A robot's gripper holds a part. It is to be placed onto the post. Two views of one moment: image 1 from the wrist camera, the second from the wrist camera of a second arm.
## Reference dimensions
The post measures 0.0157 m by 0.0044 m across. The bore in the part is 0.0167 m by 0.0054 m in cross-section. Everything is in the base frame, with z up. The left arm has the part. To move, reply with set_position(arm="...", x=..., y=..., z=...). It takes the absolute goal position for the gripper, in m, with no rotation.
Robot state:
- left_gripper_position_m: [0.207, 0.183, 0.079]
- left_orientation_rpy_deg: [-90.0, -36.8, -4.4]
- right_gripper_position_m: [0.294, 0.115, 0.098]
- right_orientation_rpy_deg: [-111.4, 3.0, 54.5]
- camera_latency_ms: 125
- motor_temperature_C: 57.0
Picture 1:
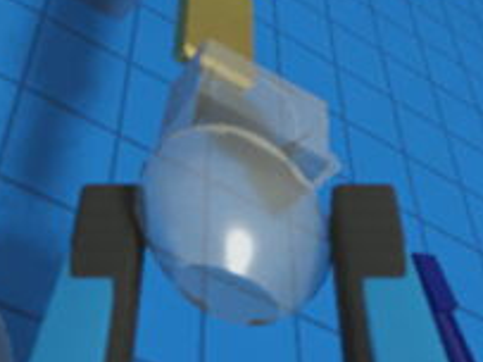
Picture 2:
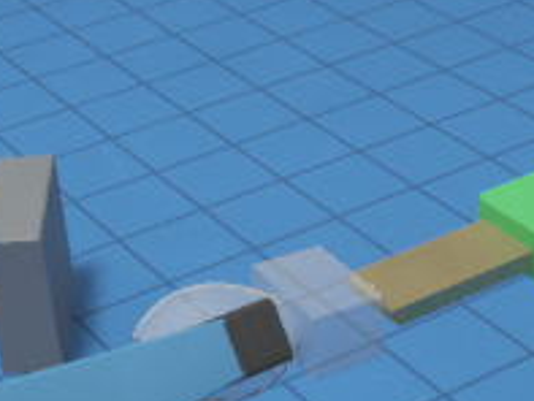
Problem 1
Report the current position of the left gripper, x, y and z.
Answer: [0.207, 0.183, 0.079]

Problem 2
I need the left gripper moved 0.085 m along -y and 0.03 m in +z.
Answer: set_position(arm="left", x=0.207, y=0.098, z=0.109)
